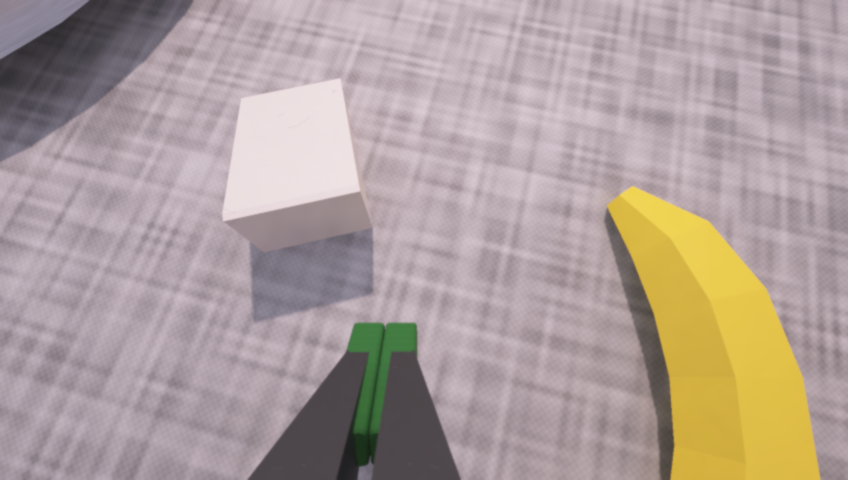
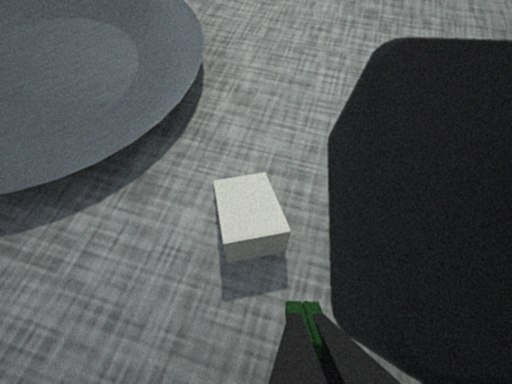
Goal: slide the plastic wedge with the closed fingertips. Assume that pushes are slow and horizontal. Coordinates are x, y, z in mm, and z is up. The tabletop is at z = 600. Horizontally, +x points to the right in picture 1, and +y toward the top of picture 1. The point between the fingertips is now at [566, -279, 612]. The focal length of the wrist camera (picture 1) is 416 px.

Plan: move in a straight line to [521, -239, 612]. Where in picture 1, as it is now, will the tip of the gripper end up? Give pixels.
[231, 194]

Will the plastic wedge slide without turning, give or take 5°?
No.
